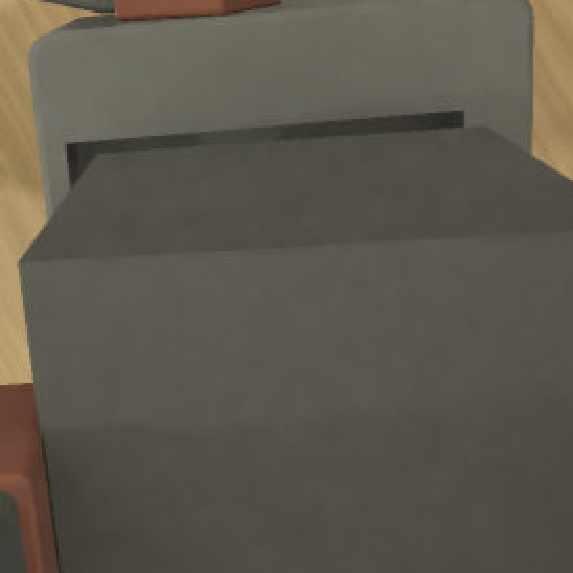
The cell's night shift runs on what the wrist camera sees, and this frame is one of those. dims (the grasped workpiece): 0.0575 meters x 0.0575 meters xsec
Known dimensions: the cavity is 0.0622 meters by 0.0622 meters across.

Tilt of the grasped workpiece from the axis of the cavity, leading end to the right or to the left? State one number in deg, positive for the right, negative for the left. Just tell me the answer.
3.0
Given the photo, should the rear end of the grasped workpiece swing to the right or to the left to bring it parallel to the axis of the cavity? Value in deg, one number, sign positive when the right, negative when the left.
3.0
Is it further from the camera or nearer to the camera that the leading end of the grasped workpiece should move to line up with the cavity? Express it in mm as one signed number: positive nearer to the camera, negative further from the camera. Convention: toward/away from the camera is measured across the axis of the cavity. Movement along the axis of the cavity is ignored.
-0.5
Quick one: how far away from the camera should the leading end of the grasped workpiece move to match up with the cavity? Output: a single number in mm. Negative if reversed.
0.5
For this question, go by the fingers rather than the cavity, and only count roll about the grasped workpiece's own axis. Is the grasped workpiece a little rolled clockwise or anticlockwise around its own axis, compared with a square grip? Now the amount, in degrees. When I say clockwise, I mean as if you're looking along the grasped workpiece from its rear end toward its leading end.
0.0°
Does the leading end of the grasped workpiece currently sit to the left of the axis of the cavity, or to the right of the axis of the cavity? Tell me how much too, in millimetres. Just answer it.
right, 3.3 mm
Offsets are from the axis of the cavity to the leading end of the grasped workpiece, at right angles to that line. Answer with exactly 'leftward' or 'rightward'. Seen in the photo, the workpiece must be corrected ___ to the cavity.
leftward
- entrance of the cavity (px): (272, 312)
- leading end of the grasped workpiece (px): (295, 318)
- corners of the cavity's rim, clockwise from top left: (65, 143), (464, 110), (466, 470), (104, 490)
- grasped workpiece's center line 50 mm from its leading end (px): (327, 499)
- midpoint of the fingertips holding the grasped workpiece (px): (314, 455)
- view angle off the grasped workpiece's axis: 22.2°
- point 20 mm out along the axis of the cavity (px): (286, 364)
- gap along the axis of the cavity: 6.0 mm
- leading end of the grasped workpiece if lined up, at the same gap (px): (276, 326)
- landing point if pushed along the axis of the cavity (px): (291, 304)
